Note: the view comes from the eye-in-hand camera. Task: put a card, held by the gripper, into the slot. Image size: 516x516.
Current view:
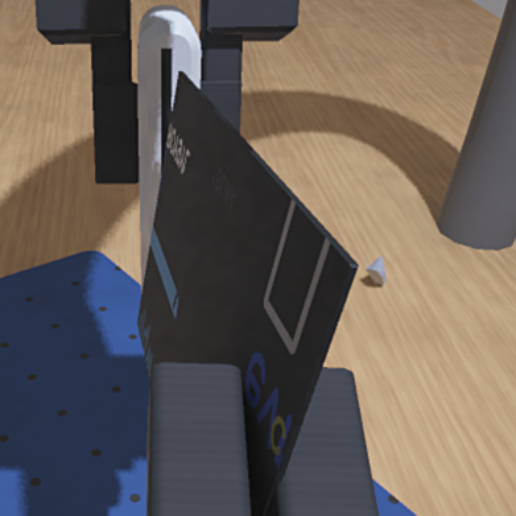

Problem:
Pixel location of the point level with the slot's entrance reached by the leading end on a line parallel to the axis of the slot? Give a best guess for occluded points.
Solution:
[156, 198]

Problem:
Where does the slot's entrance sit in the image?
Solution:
[165, 190]

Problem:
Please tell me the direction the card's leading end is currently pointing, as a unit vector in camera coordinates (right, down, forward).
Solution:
[-0.13, -0.57, 0.81]

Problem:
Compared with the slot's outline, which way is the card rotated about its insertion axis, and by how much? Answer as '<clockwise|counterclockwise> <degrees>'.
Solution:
clockwise 9

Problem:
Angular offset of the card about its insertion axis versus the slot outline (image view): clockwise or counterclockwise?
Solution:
clockwise

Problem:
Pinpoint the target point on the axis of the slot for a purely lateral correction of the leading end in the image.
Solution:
[166, 201]

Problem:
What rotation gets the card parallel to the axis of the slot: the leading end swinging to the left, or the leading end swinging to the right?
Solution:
Right

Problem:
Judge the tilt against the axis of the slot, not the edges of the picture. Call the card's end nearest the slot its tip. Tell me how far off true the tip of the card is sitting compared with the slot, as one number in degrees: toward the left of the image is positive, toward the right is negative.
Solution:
7°

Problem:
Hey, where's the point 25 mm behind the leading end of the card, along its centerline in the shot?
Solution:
[177, 260]

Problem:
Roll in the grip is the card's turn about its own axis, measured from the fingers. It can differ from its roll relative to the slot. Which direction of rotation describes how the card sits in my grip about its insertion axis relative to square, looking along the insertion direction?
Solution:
Clockwise

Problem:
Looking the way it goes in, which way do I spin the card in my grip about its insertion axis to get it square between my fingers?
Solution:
Counterclockwise

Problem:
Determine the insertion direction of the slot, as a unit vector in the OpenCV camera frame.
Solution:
[0.00, -0.56, 0.83]

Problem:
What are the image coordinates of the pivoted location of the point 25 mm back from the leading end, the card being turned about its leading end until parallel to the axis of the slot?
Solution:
[159, 257]

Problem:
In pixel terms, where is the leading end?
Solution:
[157, 210]

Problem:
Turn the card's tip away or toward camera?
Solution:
away

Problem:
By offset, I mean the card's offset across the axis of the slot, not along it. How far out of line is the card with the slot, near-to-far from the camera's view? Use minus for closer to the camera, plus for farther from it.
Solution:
+1.6 mm
